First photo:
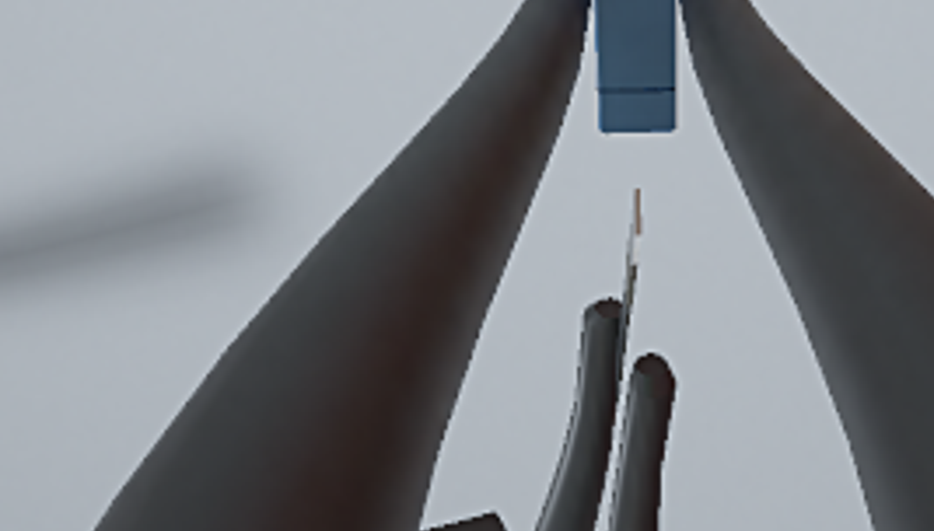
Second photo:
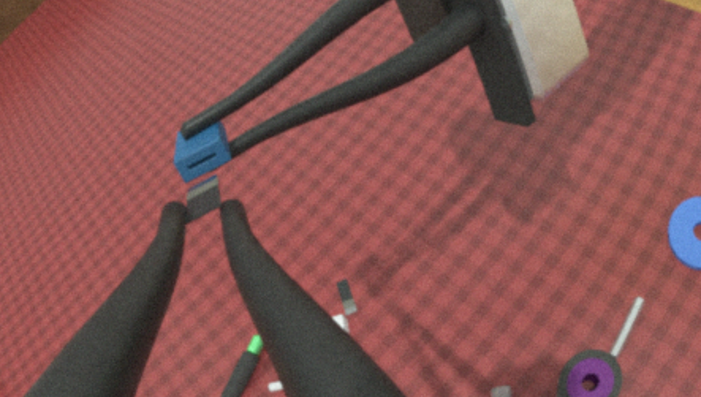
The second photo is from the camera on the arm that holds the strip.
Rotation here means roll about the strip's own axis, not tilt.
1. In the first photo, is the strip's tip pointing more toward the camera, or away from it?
toward
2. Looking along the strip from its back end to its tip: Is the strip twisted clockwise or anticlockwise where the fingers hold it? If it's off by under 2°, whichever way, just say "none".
anticlockwise
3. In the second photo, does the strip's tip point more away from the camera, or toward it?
away
